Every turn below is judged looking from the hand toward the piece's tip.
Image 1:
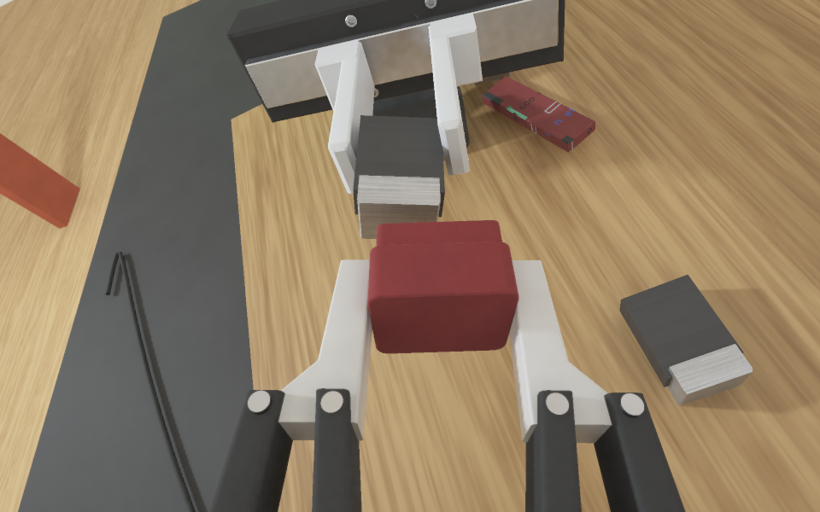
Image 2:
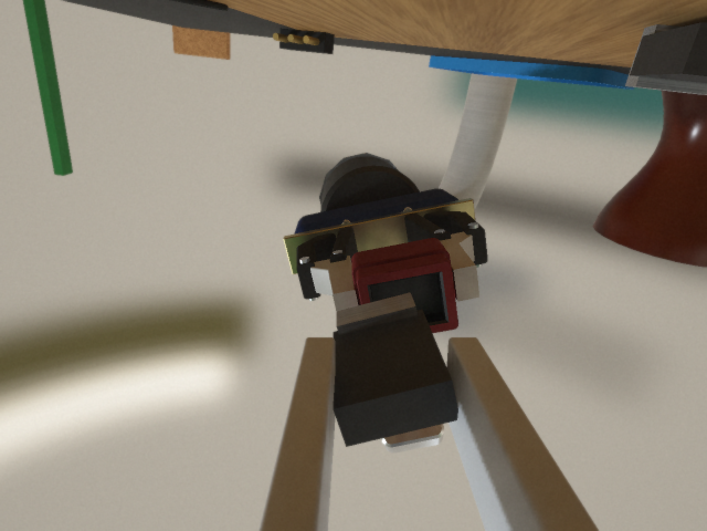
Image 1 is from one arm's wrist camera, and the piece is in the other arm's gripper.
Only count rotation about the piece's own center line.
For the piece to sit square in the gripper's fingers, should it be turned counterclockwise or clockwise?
Clockwise
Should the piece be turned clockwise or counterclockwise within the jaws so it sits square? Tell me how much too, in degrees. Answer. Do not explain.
Clockwise, 15°
